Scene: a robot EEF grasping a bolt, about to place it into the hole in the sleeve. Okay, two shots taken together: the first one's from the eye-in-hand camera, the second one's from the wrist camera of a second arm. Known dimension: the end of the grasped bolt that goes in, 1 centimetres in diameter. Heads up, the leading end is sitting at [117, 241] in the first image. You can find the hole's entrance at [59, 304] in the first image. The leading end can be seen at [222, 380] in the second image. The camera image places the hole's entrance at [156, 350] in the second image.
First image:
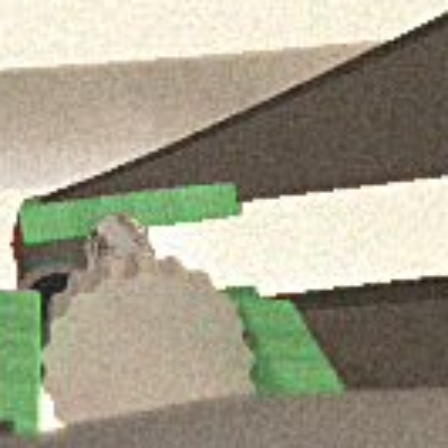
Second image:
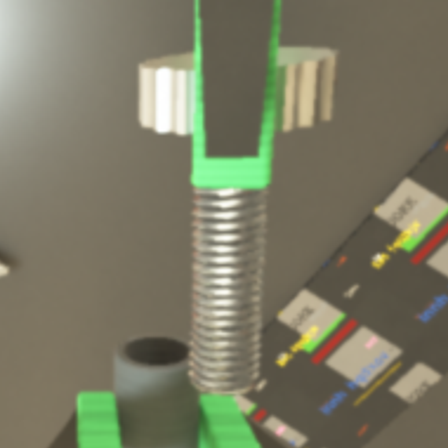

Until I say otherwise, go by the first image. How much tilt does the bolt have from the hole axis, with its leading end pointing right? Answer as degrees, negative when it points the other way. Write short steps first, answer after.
Leading end at [117, 241]
30 mm back along its center line: [133, 315]
If it were straight, that would be at [132, 315]
The difference has a component of 0.8 px right
At about 7.97 px/mm, that's 0.8 / 7.97 = 0.1 mm
Its back end leans asin(0.1 / 30) = 0° that way
Answer: 0
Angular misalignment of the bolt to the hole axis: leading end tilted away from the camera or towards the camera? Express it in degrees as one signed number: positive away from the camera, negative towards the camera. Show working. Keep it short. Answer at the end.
If it were straight, the bolt would be seen about 19° from end-on
It's seen about 19° from end-on
Its back end leans 19 - 19 = 0°
Answer: 0
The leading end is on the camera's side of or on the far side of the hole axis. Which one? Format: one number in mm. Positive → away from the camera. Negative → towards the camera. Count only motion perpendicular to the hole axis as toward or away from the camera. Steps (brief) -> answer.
The first image: leading end at [117, 241], hole at [59, 304]
The second image: leading end at [222, 380], hole at [156, 350]
Let g be the gap along the axis, d the offset away from the first image's camera, and s the offset to the right in the first image
s ≈ 10.0 mm
In the first image it looks -9.6 mm out along the axis: 0.37 g + 0.93 d - 0.07 s = -9.6
In the second image it looks -4.3 mm out along the axis: 0.89 g - 0.45 s = -4.3
Solving: g = 0.2 mm, d = -9.7 mm
Answer: -9.7
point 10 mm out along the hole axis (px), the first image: [60, 329]
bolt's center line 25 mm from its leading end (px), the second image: [228, 221]
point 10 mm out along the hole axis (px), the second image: [156, 294]
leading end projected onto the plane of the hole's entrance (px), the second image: [222, 381]
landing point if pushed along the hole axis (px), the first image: [117, 241]
